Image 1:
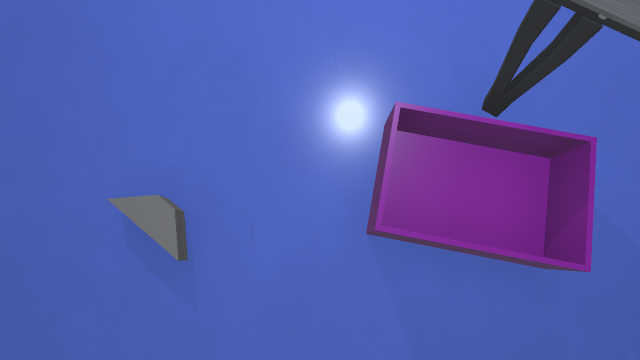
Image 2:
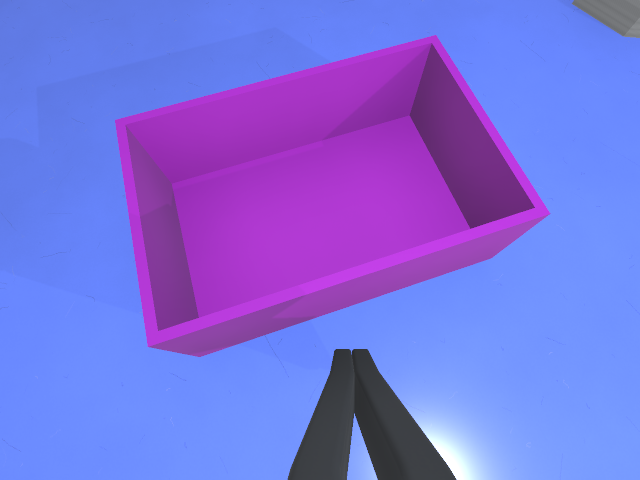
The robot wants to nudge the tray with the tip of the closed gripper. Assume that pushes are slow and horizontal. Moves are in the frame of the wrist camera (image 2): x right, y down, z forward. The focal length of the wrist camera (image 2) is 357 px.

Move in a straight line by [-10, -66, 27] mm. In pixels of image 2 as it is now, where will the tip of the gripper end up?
[325, 215]

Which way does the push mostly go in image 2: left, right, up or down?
up

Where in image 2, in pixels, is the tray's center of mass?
[319, 201]

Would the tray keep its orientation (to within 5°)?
Yes.
